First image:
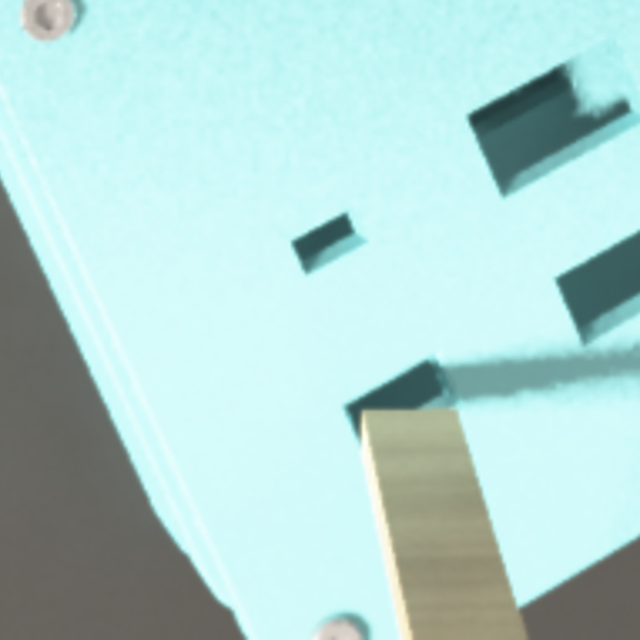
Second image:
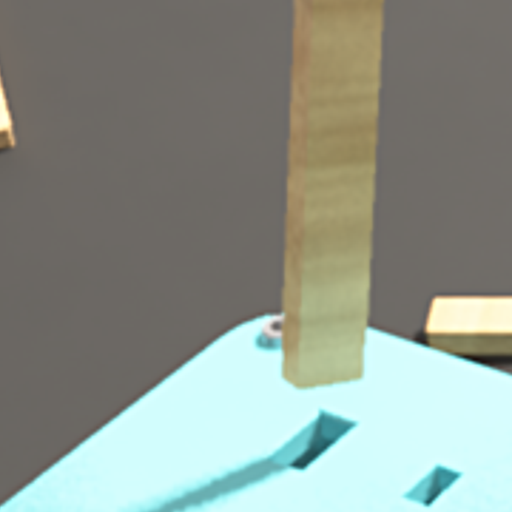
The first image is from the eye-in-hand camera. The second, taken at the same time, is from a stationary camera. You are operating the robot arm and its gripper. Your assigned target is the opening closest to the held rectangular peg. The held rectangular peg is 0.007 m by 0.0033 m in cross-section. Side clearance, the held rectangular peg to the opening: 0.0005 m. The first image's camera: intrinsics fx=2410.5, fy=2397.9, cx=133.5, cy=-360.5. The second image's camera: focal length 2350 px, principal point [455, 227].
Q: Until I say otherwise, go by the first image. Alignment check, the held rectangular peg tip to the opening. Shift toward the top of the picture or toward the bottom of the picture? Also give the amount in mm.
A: 0 mm
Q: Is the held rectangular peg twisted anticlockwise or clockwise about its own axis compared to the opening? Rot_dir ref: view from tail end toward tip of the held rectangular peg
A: Clockwise
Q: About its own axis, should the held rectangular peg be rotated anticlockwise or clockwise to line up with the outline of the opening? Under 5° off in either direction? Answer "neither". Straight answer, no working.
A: Anticlockwise
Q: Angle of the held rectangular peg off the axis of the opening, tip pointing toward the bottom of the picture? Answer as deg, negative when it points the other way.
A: -8
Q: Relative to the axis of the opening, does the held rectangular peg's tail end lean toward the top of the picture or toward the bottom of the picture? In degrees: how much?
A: 8° down
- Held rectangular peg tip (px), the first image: [409, 428]
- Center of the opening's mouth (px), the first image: [403, 405]
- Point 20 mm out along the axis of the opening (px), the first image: [509, 497]
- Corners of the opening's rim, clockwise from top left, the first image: [347, 406], [437, 355], [459, 405], [369, 456]
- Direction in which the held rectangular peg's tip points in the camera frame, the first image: [-0.01, -0.14, 0.99]
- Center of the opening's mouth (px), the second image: [310, 439]
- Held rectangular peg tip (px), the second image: [322, 381]
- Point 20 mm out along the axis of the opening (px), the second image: [284, 258]
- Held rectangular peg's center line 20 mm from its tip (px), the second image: [331, 173]
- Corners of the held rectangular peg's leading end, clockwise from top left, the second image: [280, 381], [346, 370], [364, 382], [297, 393]
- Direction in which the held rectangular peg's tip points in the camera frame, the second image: [-0.06, 0.95, 0.30]
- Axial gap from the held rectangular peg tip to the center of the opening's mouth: 6 mm
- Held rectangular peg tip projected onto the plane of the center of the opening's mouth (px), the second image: [329, 434]
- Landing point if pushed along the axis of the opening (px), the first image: [380, 403]
